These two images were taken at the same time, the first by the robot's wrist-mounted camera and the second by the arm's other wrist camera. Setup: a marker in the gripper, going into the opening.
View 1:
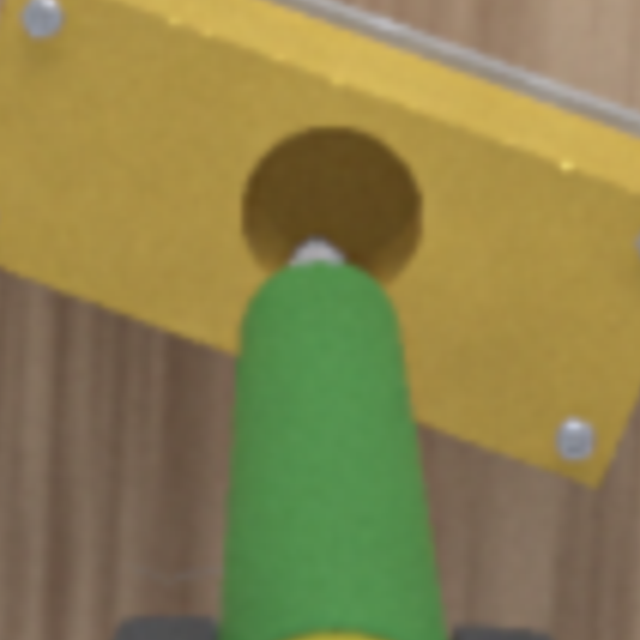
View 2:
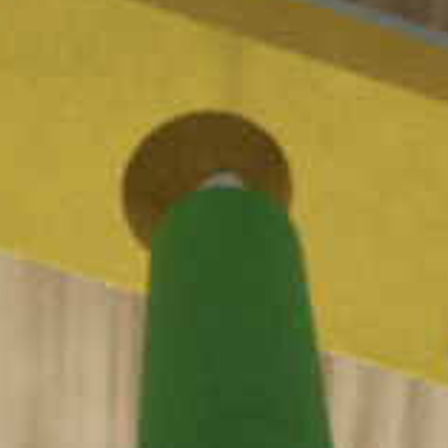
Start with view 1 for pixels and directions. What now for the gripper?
Swing the marker's tail end 4.5 deg to the left, pivoting on its leading end. Move the marker 3.7 mm nearer to the camera. Then push it straight in.
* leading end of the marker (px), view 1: (316, 244)
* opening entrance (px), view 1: (331, 215)
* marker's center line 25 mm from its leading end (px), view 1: (318, 311)
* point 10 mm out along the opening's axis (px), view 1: (327, 236)
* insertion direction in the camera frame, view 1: [0.10, -0.23, 0.97]
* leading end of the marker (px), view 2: (222, 173)
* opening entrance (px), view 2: (207, 192)
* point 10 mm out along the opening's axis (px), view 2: (213, 218)
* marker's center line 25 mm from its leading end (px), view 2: (224, 233)
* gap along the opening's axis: 1.8 mm
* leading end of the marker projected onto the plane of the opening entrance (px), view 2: (221, 168)
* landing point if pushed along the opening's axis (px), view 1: (317, 240)
